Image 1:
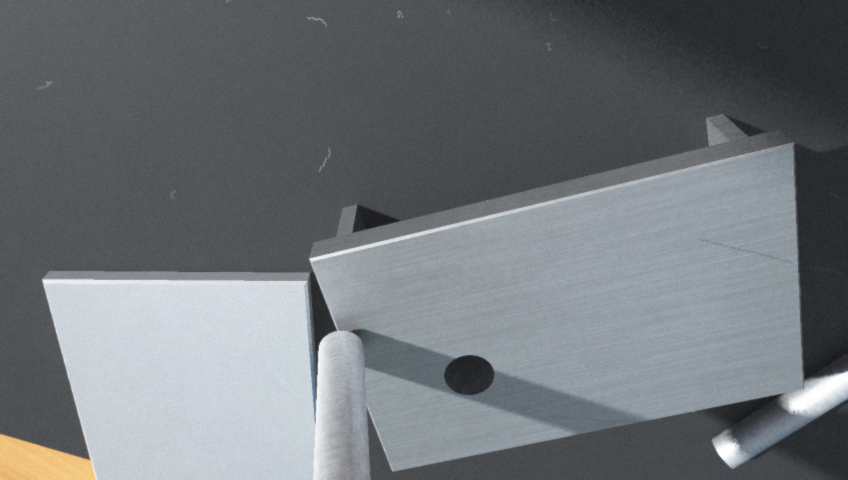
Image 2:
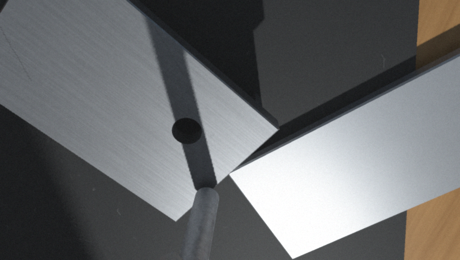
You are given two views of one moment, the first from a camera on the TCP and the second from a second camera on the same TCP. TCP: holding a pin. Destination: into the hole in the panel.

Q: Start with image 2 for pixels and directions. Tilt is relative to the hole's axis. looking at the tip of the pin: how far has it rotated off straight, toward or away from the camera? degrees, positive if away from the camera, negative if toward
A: +4°
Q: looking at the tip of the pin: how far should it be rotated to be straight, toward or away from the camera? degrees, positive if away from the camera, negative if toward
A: -4°
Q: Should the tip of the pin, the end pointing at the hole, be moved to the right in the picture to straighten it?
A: No
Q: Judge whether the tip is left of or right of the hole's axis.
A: Right
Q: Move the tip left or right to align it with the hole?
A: Left
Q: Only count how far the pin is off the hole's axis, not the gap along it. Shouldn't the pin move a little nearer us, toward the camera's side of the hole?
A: Yes
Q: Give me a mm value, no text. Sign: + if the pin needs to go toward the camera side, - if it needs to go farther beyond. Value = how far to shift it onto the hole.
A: 21.3
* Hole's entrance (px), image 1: (469, 375)
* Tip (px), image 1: (341, 349)
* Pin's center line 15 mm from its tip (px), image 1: (341, 407)
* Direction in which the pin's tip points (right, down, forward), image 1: [-0.10, -0.45, 0.88]
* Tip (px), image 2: (207, 197)
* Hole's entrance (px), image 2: (186, 131)
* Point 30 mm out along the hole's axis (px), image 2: (173, 194)
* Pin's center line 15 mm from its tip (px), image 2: (200, 227)
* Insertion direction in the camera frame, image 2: [0.01, -0.48, 0.88]
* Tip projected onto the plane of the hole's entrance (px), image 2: (207, 192)
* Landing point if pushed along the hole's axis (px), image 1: (342, 341)
